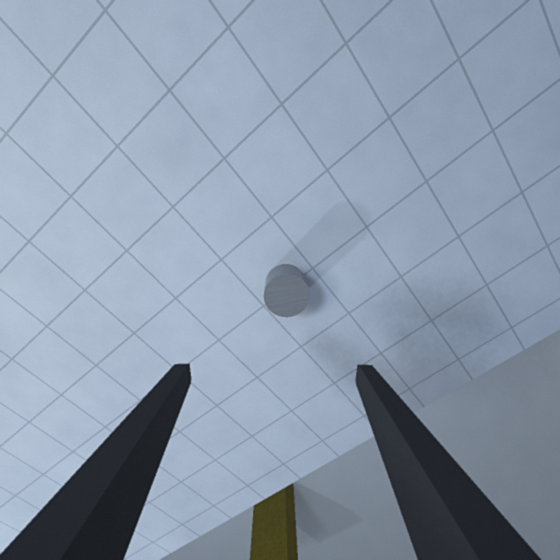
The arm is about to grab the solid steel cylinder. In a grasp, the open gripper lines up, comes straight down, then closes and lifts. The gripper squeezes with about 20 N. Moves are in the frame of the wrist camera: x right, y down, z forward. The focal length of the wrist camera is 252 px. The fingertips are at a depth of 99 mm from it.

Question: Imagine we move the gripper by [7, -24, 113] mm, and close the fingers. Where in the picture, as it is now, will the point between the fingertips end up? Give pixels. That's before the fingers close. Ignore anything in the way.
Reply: [285, 294]

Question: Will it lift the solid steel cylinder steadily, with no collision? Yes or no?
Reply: Yes

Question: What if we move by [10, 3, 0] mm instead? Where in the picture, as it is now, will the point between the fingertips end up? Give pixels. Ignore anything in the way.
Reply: [299, 380]
